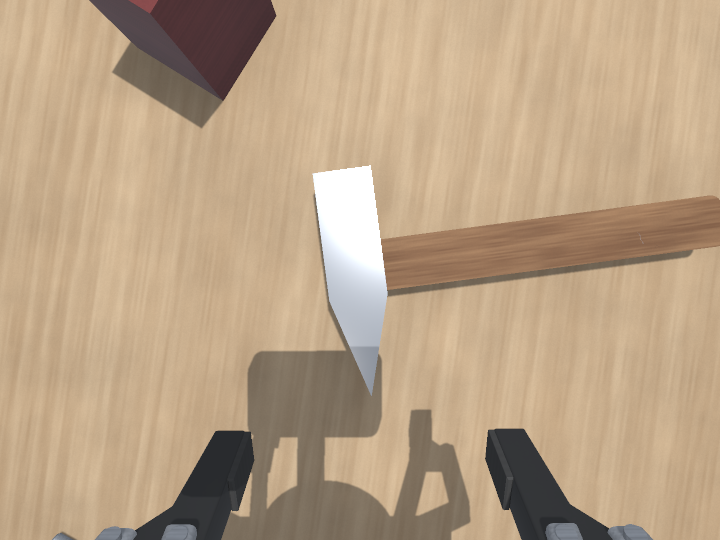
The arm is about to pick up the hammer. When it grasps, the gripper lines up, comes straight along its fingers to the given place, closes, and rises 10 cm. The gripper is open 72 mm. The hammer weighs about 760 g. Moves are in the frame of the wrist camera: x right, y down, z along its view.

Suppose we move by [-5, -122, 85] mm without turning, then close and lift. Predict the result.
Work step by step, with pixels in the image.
Open fingertips: [284, 136] and [427, 133]
Their height above the table: 39 mm
Way in: clear.
Between the pads: nothing. They close 19 mm to the side of it.
Answer: The fingers miss it, and close on air.
